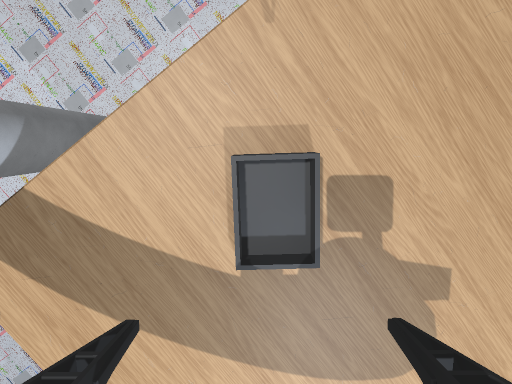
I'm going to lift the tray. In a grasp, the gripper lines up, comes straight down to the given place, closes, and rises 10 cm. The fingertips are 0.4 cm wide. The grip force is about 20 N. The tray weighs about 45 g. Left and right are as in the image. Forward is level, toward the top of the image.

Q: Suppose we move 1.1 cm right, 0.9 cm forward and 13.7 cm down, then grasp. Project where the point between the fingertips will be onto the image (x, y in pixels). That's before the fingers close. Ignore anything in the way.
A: [275, 217]

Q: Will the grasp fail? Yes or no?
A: Yes
